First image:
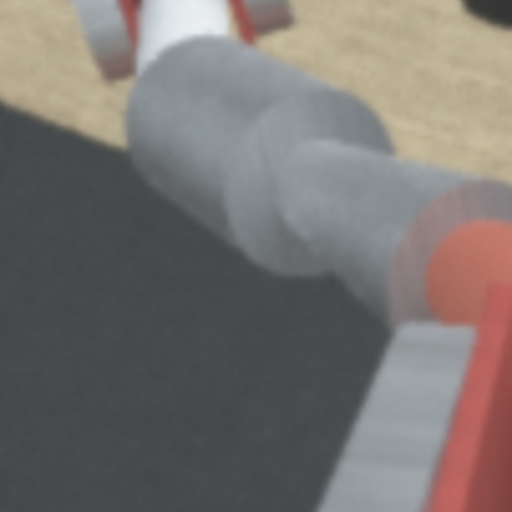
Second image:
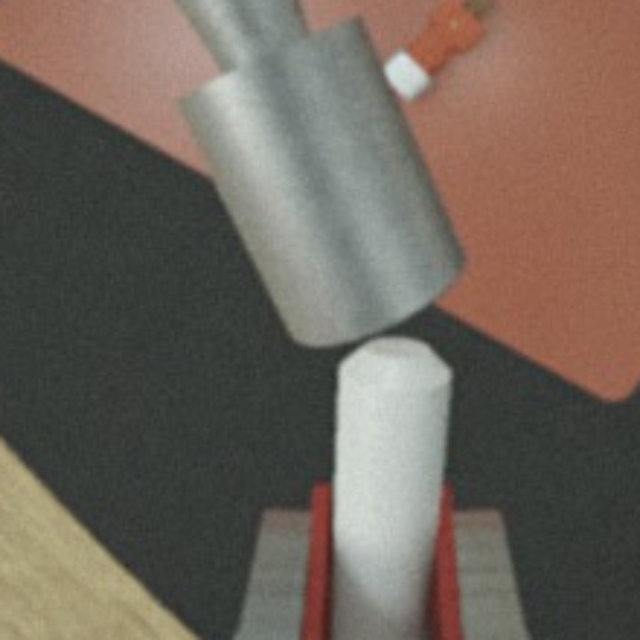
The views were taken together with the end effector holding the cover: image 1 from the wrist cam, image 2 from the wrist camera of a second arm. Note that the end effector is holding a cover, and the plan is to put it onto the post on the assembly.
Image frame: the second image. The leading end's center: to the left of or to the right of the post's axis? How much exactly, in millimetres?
Left, 1 mm
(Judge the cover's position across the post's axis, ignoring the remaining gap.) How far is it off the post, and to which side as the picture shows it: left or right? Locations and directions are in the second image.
1 mm to the left
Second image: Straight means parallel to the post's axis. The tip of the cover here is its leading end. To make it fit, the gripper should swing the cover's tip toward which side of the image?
Left
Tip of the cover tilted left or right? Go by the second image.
Right
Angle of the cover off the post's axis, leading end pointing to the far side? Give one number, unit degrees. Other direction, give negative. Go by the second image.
6
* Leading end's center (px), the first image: (201, 116)
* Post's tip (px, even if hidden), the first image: (184, 98)
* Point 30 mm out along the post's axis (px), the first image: (192, 329)
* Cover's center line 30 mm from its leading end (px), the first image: (408, 239)
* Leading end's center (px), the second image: (379, 296)
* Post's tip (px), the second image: (397, 348)
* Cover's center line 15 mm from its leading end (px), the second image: (287, 99)
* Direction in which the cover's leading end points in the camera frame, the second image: [0.40, 0.87, 0.28]
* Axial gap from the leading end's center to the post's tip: 4 mm
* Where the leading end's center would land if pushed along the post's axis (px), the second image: (377, 347)
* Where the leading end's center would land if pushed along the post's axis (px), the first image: (200, 94)
